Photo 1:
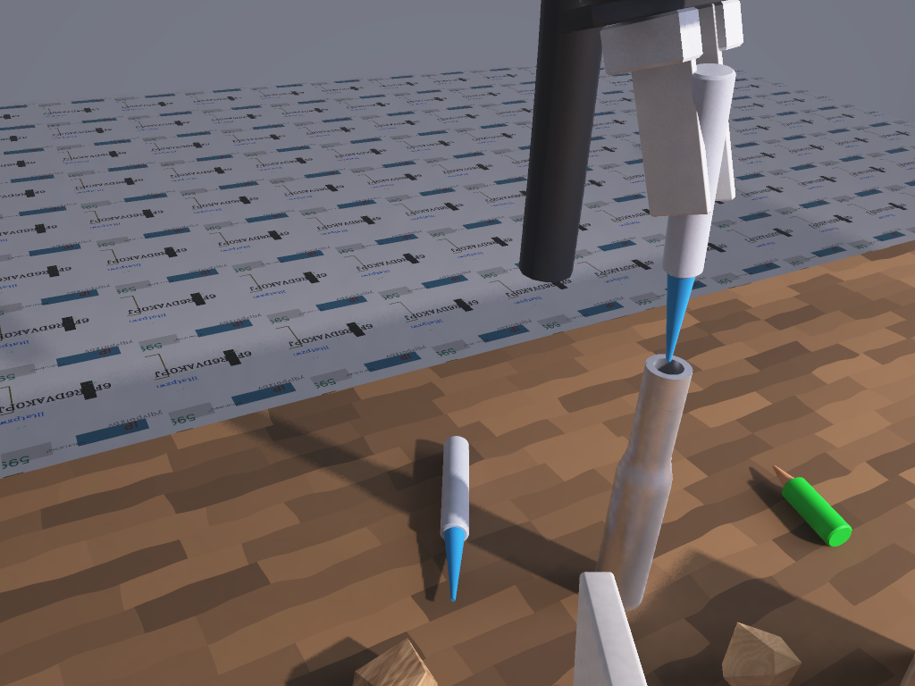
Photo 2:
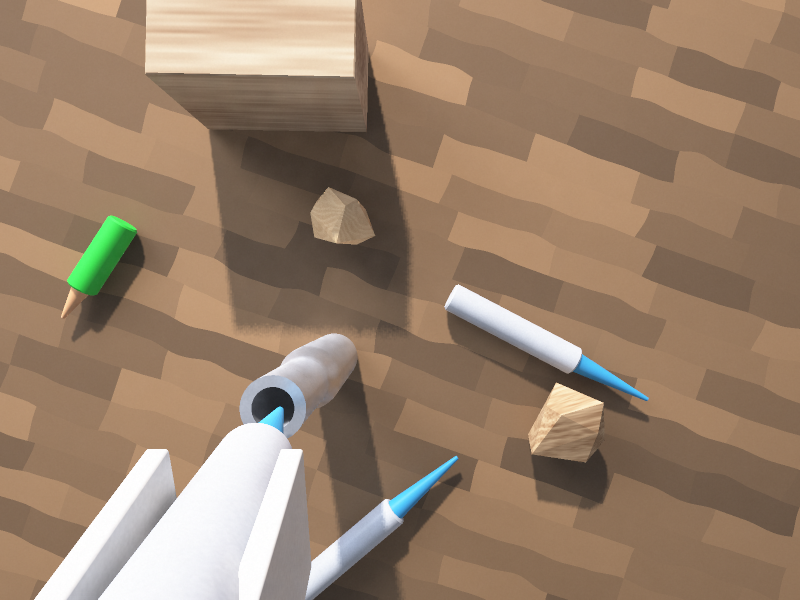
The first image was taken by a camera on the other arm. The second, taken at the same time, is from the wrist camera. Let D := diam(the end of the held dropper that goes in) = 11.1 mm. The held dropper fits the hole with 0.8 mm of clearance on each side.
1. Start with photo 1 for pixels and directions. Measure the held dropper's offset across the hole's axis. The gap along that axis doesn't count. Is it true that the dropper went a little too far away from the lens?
No
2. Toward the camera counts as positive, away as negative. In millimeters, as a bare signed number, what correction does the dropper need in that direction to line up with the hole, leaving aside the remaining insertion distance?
-3.1
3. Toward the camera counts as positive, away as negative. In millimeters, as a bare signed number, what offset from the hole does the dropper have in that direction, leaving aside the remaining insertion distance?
3.1
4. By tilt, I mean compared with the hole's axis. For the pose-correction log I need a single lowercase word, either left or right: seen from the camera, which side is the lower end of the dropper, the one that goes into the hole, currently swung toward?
right
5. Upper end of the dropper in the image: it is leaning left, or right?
left
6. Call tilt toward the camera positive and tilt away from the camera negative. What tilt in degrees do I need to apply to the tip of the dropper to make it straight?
+6.0°
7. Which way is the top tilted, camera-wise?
Toward the camera.
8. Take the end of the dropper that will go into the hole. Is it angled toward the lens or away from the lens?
Away from the lens
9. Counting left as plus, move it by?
-0.8 mm
